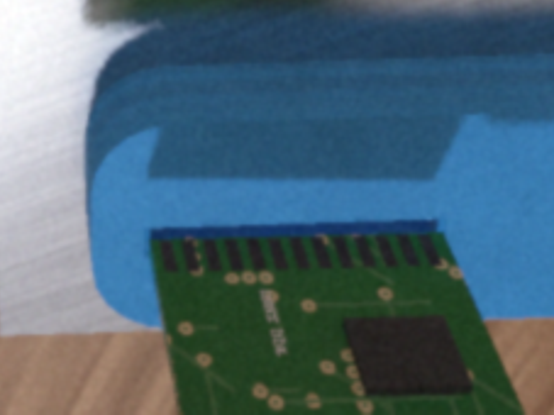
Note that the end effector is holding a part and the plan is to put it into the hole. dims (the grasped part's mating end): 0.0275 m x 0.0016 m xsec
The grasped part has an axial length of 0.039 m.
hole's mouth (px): (294, 237)
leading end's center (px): (295, 240)
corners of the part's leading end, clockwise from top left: (148, 237), (442, 230), (440, 243), (147, 250)
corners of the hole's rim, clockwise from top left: (150, 232), (440, 223), (438, 243), (150, 252)
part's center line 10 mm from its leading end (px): (324, 333)
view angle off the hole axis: 46°
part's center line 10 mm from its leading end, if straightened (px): (322, 329)
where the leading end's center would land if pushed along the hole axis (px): (282, 198)
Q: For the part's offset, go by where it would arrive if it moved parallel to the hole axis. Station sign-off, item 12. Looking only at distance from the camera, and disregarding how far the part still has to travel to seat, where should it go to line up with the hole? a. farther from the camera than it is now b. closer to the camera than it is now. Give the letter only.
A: a
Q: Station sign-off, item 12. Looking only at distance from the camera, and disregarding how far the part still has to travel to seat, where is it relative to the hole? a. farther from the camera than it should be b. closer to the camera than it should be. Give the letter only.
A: b
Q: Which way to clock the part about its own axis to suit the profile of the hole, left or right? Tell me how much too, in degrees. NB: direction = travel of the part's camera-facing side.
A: 2° left
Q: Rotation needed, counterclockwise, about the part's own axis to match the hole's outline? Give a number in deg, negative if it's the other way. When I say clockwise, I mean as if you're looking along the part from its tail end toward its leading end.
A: +2
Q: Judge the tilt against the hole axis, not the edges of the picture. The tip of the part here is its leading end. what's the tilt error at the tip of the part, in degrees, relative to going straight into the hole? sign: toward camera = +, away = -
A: +3°
